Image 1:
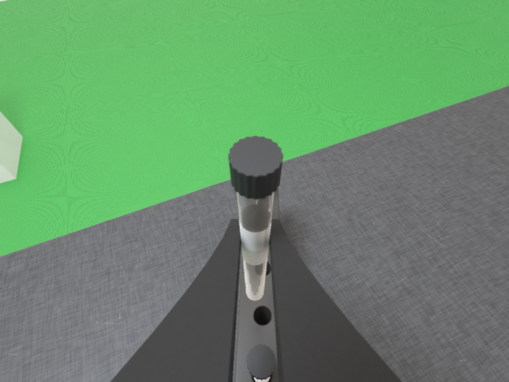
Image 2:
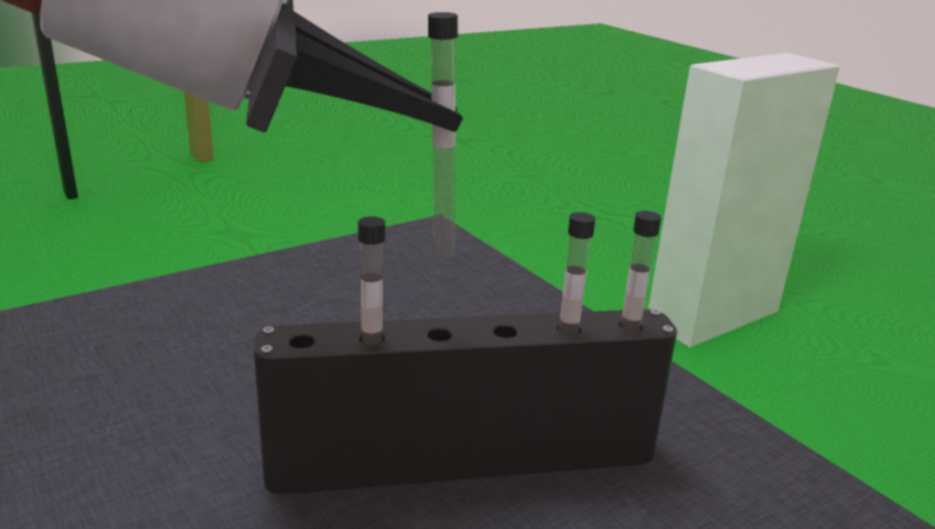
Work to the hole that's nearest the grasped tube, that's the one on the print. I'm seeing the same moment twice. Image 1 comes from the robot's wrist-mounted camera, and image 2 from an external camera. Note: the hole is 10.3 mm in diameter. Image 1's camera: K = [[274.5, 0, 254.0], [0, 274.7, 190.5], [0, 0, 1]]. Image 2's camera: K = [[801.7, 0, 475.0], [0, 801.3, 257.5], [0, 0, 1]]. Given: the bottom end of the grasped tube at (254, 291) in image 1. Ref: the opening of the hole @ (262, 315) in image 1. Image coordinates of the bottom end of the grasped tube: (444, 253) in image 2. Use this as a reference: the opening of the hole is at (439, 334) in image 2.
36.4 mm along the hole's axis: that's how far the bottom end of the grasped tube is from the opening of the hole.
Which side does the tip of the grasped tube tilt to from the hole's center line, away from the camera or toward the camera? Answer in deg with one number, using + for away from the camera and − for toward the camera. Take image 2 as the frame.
2
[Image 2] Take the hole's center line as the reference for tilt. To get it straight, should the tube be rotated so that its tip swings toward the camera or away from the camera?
Toward the camera
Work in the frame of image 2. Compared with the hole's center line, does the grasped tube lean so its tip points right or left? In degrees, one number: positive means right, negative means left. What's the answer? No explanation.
3
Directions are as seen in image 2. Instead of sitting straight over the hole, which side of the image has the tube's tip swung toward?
Right
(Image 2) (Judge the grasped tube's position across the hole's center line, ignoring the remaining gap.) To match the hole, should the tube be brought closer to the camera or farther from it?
Closer
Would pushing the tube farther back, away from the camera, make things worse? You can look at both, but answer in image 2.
Yes
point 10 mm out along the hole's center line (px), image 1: (262, 310)
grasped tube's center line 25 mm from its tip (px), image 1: (255, 274)
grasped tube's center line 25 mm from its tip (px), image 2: (444, 197)
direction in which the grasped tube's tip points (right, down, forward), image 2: [-0.01, 0.88, 0.47]
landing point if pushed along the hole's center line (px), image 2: (441, 329)
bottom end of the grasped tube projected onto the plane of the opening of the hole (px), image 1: (256, 312)
